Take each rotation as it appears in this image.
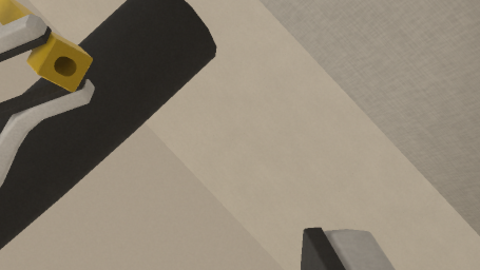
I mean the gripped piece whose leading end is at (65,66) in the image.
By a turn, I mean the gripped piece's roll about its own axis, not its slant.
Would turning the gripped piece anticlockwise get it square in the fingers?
No
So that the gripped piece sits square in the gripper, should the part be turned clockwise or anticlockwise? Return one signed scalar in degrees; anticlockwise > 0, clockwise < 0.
-22
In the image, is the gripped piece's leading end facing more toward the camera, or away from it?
Toward
